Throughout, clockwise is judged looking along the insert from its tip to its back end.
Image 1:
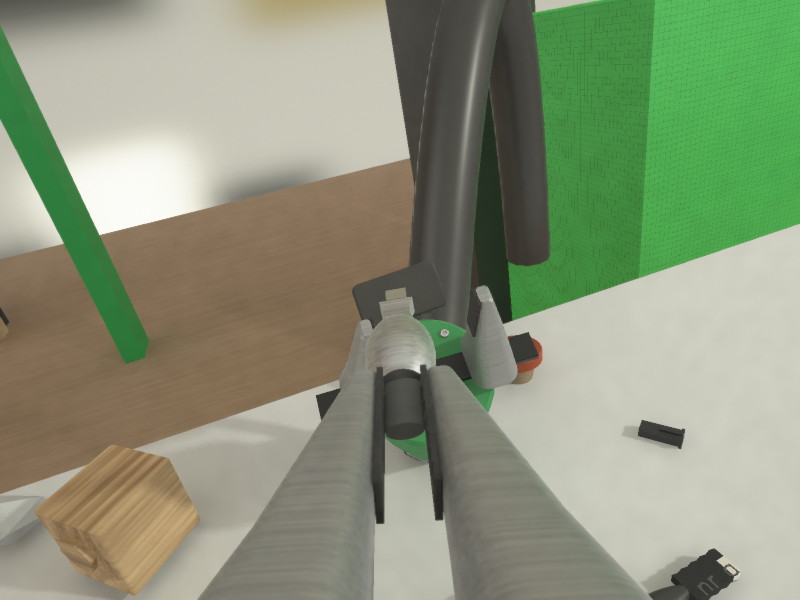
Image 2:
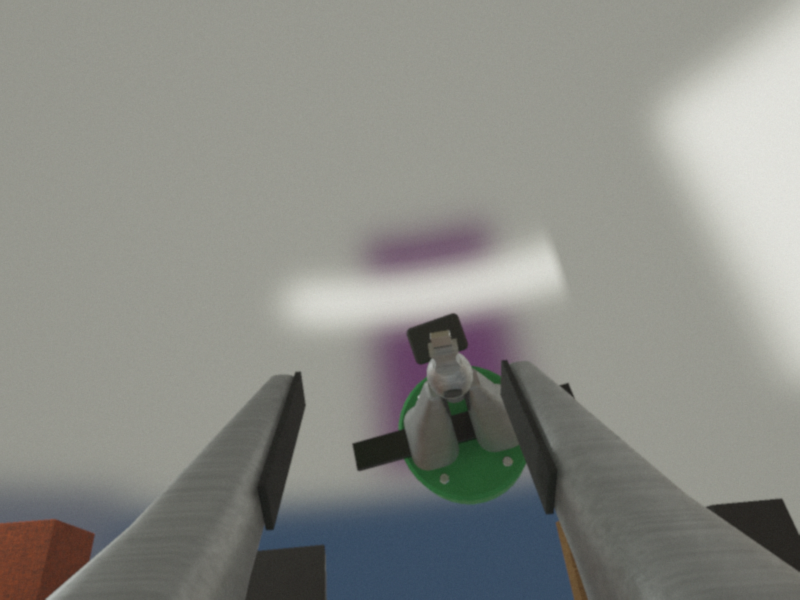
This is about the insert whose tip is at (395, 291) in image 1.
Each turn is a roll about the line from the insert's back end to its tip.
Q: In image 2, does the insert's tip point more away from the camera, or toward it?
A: toward

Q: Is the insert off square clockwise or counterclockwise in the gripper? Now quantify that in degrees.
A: 7° clockwise

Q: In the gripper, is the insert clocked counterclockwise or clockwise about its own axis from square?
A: clockwise
